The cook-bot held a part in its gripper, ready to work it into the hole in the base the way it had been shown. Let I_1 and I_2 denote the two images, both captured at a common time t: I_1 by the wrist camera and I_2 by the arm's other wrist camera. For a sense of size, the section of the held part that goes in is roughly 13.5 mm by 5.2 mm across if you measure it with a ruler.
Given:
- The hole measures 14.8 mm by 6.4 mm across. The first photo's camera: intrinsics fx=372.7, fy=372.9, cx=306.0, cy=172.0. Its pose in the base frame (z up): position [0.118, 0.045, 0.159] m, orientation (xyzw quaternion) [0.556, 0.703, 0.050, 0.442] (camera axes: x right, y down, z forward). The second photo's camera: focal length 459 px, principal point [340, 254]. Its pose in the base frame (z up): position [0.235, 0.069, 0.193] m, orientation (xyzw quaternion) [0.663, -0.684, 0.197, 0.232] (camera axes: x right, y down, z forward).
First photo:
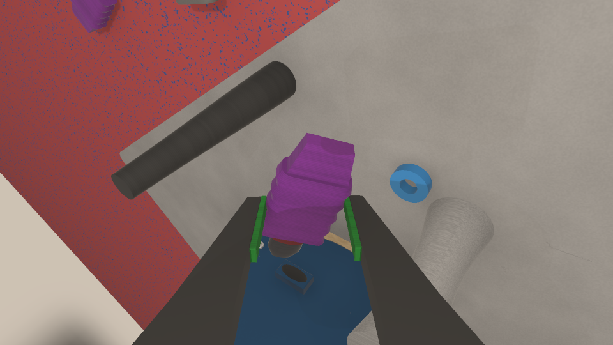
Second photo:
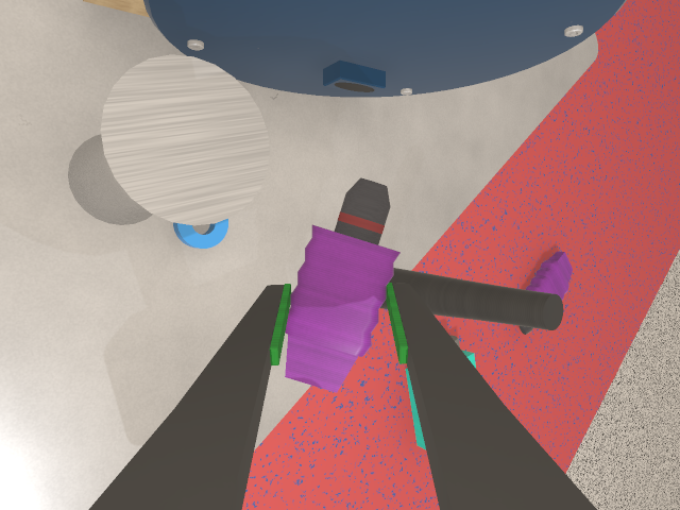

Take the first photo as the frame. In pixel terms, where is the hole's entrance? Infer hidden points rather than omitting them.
[294, 273]
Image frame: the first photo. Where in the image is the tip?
[280, 254]
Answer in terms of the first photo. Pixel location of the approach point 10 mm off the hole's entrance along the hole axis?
[293, 261]
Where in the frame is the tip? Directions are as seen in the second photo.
[373, 182]
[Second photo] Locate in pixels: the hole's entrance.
[354, 87]
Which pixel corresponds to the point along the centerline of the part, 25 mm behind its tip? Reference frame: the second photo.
[348, 264]
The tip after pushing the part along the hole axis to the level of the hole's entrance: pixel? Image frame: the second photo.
[372, 76]
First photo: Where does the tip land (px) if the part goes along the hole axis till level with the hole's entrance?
[283, 291]
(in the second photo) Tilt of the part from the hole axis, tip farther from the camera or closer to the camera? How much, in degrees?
1 deg farther
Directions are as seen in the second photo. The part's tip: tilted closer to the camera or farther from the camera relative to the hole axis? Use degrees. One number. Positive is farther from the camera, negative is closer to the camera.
1
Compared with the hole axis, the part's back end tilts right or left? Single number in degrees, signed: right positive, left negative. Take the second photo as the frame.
-18
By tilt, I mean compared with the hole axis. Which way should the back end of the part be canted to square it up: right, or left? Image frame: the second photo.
It should be canted right.
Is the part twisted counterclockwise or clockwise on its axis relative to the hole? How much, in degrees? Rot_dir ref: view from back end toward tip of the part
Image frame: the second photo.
35 deg counterclockwise
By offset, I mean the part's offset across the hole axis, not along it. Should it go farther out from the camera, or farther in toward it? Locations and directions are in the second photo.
Farther out from the camera, 10 mm.
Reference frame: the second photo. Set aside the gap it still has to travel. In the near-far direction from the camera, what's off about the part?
It's too near the camera.
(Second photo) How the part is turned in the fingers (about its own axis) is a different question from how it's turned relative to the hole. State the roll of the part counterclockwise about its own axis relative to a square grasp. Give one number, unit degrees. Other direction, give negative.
0
